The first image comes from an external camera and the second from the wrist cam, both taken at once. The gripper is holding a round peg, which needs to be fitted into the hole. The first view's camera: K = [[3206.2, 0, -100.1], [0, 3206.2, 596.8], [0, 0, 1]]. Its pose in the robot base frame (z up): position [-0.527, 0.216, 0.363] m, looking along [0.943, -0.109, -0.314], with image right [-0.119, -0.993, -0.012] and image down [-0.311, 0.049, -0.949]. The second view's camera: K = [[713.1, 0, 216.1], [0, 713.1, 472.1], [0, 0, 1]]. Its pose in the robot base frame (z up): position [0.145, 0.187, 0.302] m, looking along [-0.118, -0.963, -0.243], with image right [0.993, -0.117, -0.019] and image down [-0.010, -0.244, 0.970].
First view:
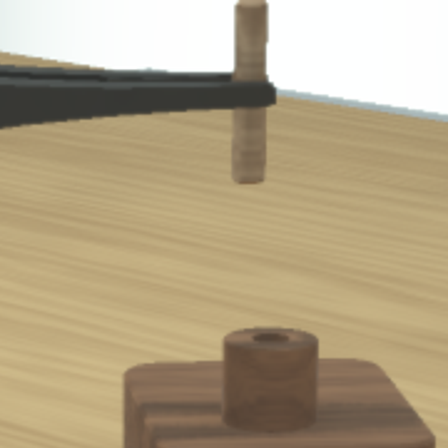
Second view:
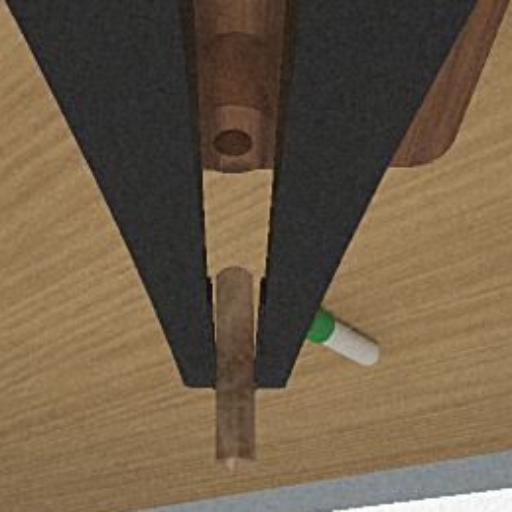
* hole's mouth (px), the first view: (271, 338)
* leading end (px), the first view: (248, 181)
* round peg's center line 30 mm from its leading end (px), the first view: (251, 39)
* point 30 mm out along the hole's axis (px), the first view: (274, 200)
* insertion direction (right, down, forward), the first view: [0.01, 0.95, 0.31]
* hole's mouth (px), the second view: (232, 143)
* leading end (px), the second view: (234, 274)
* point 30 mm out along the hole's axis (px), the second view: (230, 271)
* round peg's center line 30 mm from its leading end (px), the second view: (235, 423)
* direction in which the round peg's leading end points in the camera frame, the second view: [0.00, -0.97, 0.24]
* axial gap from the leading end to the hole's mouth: 34 mm
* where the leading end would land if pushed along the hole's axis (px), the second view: (236, 124)
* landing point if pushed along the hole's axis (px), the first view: (244, 337)

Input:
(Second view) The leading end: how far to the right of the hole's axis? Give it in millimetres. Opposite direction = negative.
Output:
1

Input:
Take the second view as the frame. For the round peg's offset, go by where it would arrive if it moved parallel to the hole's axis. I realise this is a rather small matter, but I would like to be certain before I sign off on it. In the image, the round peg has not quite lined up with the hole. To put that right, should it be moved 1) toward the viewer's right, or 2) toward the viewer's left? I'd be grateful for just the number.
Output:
2

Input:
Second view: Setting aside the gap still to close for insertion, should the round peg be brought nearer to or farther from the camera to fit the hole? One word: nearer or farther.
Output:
farther
